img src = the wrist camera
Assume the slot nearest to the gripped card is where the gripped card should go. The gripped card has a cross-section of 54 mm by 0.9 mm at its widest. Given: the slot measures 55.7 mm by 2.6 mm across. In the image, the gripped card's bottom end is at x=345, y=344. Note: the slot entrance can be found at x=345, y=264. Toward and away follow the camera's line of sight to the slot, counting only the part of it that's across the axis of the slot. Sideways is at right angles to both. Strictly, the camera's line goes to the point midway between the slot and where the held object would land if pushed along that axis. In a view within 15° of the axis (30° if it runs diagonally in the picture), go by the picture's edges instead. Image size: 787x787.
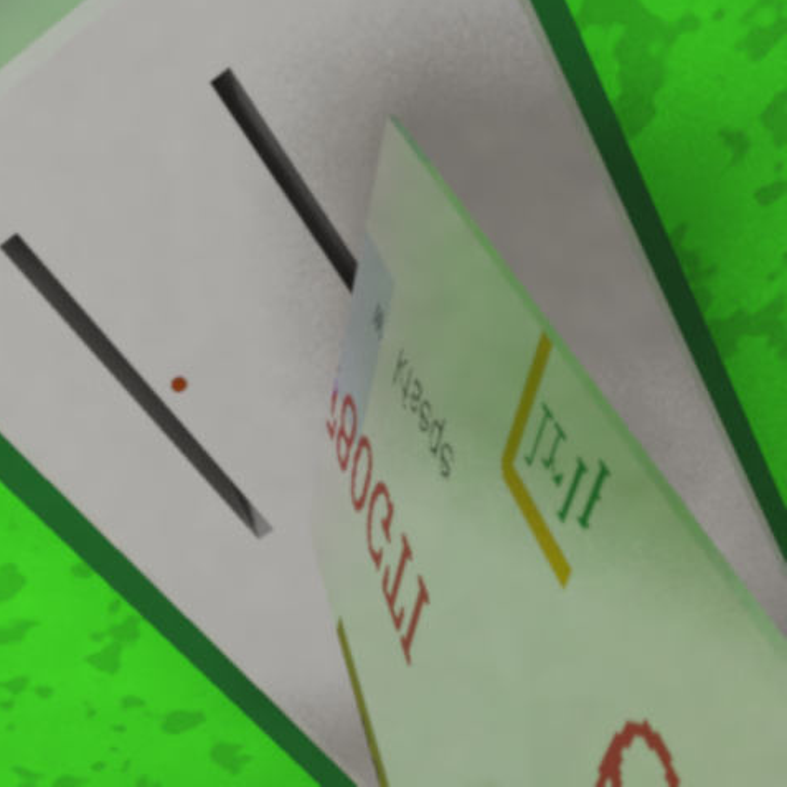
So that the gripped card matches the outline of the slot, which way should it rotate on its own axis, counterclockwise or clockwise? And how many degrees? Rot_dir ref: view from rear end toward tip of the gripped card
38° counterclockwise
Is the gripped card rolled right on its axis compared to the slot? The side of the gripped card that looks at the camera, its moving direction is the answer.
yes
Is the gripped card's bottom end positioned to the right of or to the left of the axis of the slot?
left
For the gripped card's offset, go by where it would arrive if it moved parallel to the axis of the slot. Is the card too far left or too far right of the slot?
left
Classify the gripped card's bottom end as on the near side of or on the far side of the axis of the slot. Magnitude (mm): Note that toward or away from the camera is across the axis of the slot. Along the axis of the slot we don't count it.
4.7 mm to the far side
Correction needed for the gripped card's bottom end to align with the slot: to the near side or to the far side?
near side
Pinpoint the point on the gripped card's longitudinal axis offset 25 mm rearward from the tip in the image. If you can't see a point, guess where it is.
x=402, y=483
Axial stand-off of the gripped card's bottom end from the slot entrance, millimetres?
5.8 mm
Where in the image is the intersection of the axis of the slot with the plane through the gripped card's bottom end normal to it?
x=364, y=285
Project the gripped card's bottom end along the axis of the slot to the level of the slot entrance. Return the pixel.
x=327, y=321
